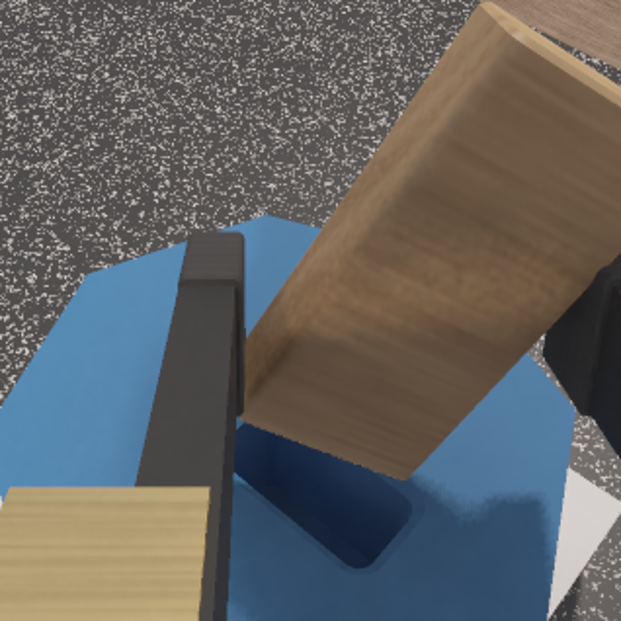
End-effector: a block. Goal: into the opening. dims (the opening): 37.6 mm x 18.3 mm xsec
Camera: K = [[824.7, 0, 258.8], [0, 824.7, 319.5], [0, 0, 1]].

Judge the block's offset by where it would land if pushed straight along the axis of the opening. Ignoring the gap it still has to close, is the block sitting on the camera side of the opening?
No

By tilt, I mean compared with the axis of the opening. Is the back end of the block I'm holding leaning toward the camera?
No.

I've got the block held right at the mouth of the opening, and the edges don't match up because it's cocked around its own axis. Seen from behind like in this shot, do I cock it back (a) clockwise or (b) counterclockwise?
a

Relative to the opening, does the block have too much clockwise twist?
No.

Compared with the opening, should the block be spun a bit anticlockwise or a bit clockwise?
clockwise

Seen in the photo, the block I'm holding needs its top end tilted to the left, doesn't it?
Yes

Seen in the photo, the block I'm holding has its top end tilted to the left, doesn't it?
No

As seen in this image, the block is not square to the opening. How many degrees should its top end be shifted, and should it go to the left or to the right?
27 degrees, to the left
